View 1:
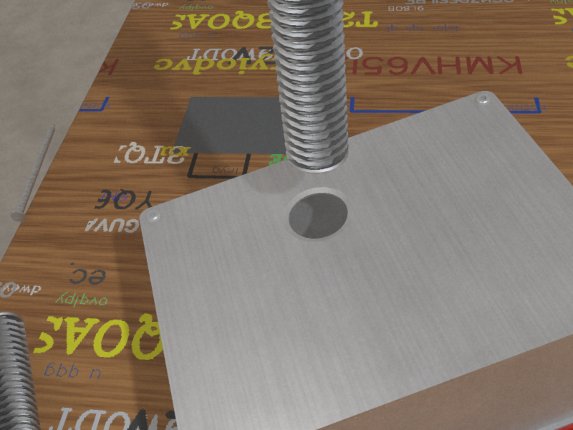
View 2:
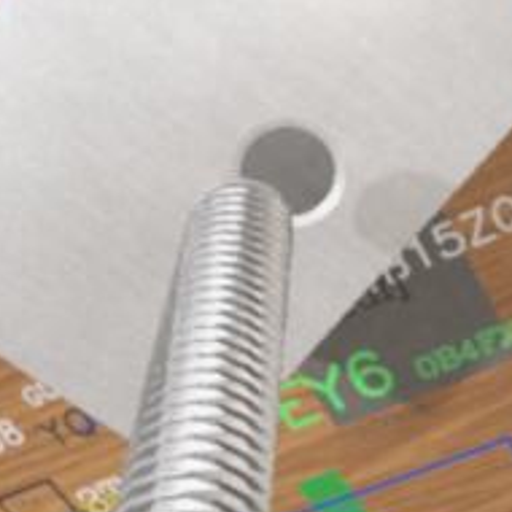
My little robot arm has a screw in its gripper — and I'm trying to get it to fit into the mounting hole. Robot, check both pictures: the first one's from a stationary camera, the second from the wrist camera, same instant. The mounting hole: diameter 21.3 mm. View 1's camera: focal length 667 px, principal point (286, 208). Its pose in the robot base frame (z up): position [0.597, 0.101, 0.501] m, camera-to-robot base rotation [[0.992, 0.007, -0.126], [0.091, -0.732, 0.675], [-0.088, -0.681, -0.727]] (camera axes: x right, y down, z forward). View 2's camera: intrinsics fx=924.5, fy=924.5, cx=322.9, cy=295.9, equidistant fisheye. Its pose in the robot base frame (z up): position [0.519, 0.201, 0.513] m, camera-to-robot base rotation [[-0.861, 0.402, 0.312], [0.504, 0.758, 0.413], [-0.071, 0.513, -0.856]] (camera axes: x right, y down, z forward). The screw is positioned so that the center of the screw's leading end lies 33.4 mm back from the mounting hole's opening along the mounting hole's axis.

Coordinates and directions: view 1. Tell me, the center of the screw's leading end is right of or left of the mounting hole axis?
right
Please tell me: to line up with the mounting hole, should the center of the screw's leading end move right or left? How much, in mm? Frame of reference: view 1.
4 mm left
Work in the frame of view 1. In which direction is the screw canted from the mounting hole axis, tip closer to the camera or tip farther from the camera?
closer
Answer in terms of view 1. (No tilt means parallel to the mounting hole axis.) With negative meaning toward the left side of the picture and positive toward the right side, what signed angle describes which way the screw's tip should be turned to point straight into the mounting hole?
+6.5°
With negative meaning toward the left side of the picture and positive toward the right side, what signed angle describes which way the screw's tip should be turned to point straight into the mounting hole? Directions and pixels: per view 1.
+6.5°
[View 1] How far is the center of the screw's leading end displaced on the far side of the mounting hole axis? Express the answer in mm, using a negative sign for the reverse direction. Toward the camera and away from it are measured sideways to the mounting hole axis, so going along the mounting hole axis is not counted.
-6
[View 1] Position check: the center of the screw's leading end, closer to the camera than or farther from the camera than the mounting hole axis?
closer
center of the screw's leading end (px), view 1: (317, 155)
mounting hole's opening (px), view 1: (317, 213)
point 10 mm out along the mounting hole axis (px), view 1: (313, 194)
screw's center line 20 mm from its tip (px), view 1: (313, 101)
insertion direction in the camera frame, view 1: [0.19, 0.65, 0.74]
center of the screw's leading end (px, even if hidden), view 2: (241, 223)
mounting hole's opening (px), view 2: (287, 173)
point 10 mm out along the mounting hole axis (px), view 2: (286, 188)
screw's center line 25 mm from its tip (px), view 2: (227, 300)
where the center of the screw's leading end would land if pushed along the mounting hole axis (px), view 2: (254, 167)
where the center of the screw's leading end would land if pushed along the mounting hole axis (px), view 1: (332, 223)
